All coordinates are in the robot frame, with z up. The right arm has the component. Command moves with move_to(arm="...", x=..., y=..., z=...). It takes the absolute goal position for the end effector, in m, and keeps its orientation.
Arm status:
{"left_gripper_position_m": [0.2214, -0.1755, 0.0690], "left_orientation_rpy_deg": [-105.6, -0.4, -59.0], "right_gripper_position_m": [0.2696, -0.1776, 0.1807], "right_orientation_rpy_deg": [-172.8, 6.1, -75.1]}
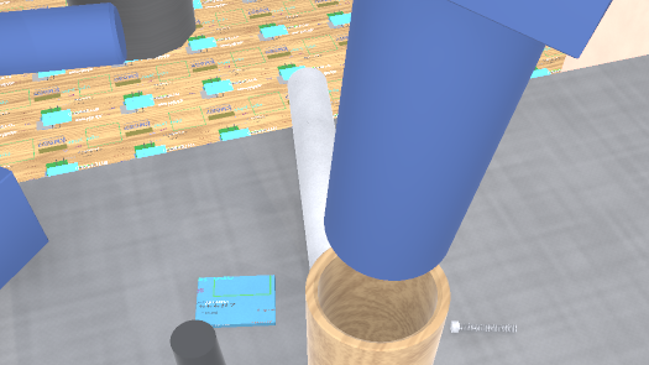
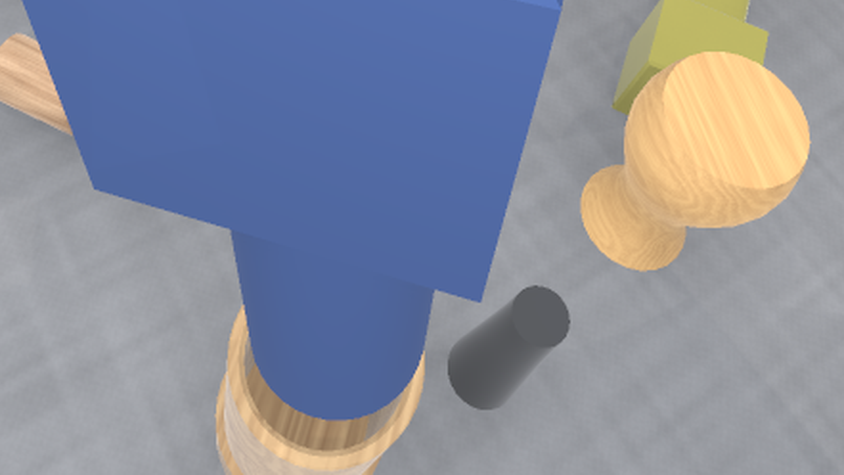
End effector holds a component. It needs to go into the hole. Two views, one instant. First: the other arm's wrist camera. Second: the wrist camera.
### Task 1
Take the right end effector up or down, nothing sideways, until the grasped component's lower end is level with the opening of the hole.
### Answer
move_to(arm="right", x=0.2696, y=-0.1776, z=0.1582)
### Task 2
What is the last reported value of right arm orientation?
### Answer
[-172.8, 6.1, -75.1]
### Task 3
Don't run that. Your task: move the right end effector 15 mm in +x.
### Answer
move_to(arm="right", x=0.2846, y=-0.1776, z=0.1807)
